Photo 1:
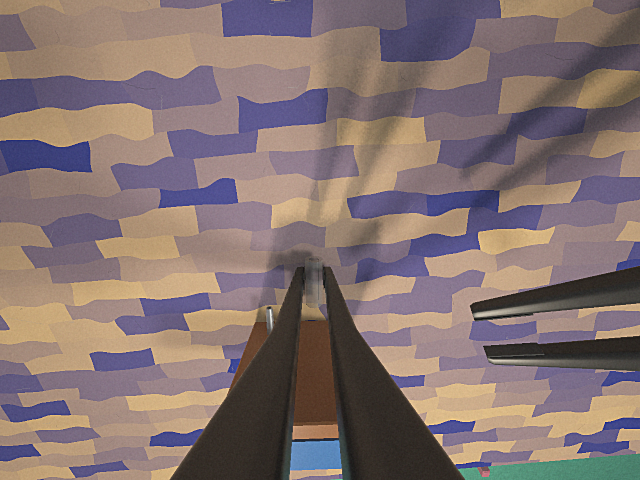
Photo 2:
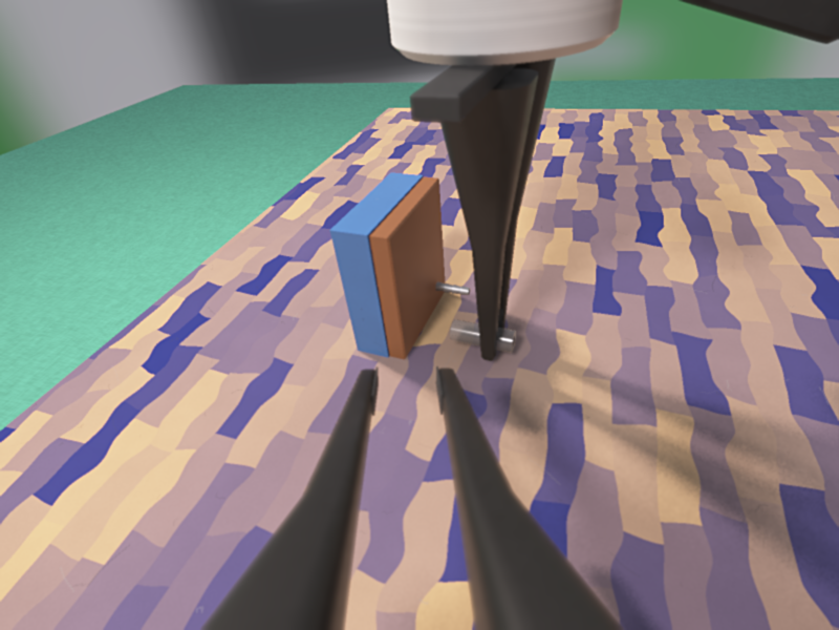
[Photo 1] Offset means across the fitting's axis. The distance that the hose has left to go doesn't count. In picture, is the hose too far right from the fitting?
Yes
